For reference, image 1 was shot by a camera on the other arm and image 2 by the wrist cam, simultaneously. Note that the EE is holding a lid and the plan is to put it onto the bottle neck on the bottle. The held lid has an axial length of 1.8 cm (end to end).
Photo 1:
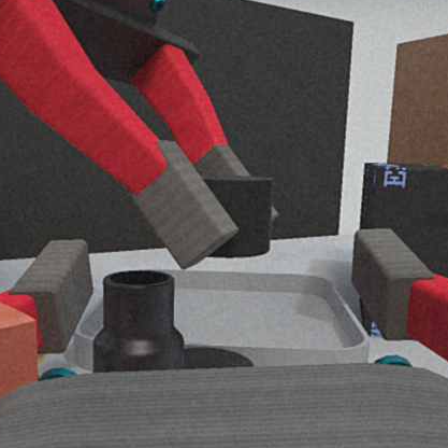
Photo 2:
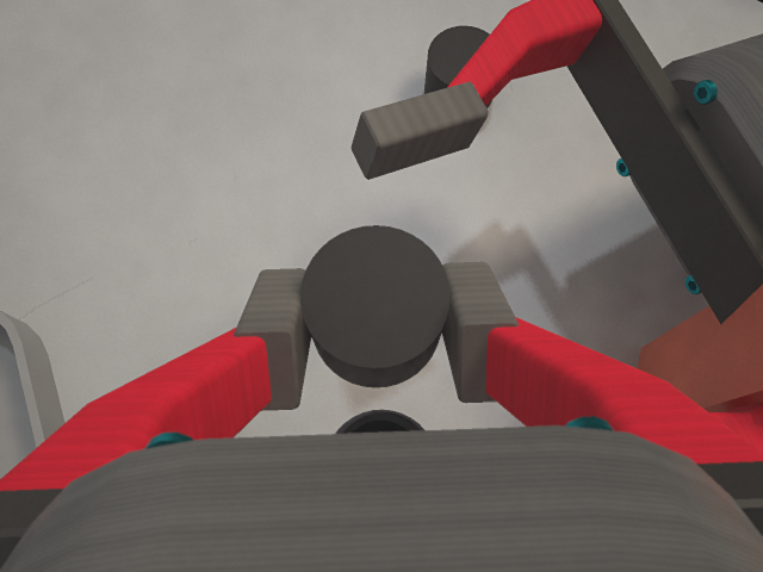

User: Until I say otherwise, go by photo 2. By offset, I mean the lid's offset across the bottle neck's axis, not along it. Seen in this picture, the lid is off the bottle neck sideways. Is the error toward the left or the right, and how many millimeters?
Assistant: Toward the left, 0.9 mm

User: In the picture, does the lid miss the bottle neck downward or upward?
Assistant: It misses upward in the picture.

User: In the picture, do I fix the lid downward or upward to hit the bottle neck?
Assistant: Fix it downward in the picture.

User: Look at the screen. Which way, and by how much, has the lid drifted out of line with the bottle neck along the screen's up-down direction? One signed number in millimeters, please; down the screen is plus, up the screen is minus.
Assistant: -24.9 mm
